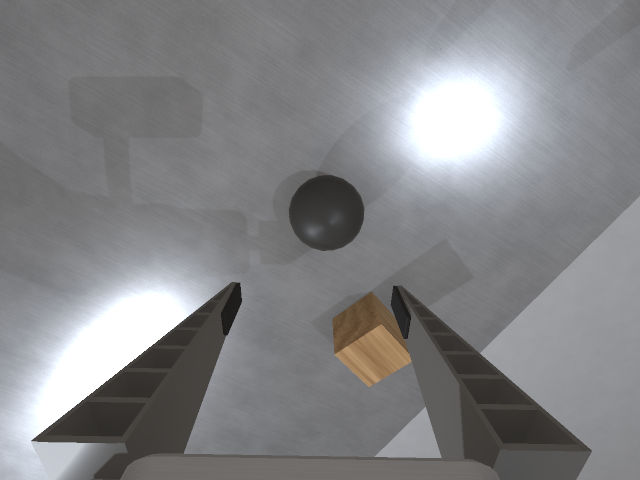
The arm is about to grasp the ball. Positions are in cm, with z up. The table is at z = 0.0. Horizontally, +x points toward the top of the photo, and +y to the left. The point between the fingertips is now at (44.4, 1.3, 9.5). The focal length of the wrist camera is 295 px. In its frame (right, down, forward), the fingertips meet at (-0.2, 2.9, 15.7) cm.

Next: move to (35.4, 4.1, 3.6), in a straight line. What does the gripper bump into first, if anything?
The wooden cube

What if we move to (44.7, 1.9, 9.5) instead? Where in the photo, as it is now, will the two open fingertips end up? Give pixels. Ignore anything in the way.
(229, 286) and (380, 290)

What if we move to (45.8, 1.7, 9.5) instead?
(231, 268) and (386, 271)
